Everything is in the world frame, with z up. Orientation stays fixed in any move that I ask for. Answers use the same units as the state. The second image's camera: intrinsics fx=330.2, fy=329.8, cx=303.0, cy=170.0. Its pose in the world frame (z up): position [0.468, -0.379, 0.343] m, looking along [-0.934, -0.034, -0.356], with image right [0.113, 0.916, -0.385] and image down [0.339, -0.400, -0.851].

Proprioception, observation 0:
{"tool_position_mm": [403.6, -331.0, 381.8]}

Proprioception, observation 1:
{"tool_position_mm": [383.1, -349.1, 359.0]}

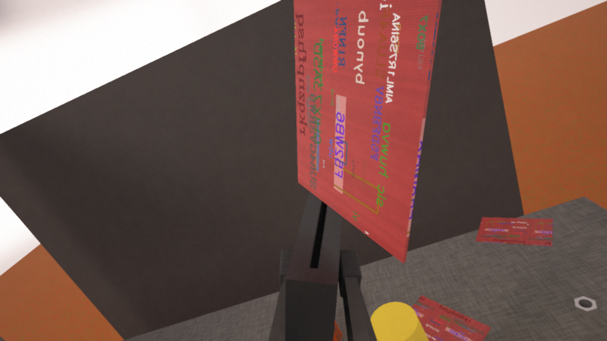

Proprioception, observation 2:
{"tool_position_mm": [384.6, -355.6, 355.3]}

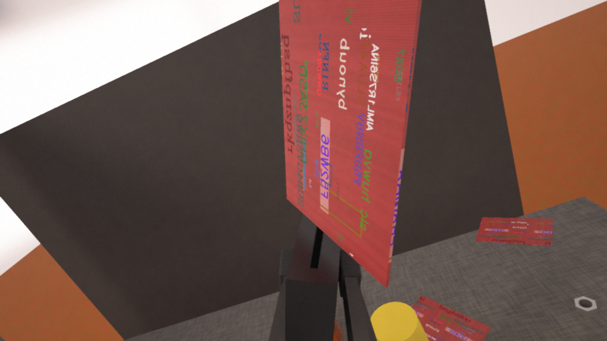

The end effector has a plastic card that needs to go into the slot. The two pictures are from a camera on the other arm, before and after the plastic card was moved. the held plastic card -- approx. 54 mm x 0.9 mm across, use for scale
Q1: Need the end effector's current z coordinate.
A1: 355.3
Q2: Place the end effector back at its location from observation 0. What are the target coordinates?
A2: [403.6, -331.0, 381.8]
